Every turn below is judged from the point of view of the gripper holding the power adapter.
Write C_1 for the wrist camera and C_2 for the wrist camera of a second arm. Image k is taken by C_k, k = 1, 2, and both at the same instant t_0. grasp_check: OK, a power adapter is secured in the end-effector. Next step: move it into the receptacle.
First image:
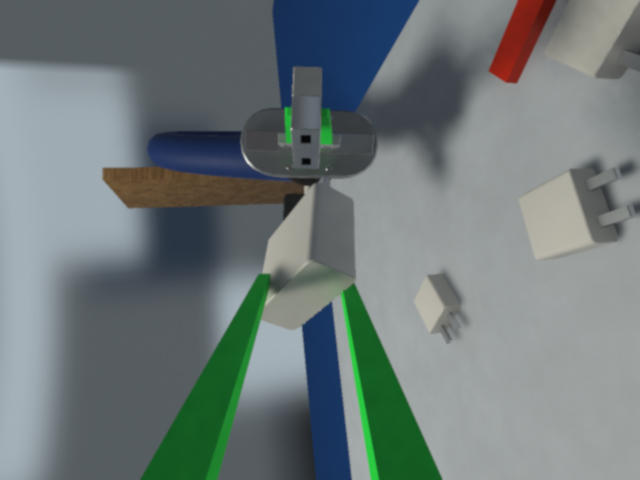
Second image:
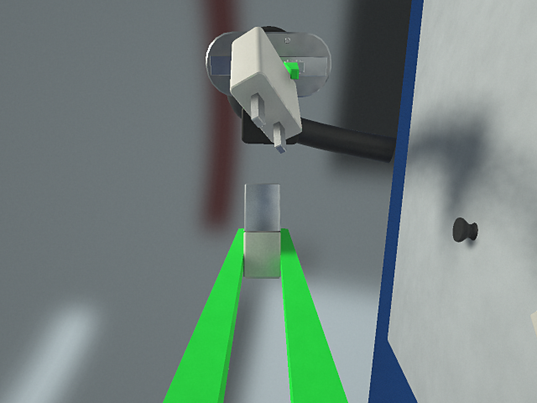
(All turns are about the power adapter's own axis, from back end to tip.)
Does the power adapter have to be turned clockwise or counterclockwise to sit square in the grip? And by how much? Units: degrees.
counterclockwise, 31°
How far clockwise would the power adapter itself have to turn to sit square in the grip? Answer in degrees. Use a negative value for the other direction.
-31
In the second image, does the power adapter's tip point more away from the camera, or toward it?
toward
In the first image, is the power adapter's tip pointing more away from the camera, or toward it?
away
